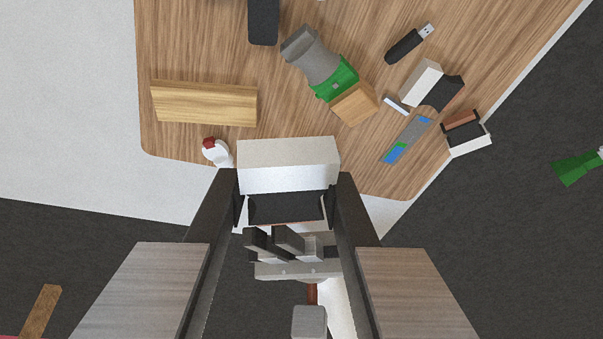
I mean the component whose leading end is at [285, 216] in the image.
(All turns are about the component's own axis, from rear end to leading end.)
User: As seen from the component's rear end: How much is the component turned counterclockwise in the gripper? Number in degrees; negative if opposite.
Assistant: 7

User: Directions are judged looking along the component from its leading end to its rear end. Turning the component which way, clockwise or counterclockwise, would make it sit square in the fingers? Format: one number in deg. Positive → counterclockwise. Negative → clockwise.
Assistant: 7
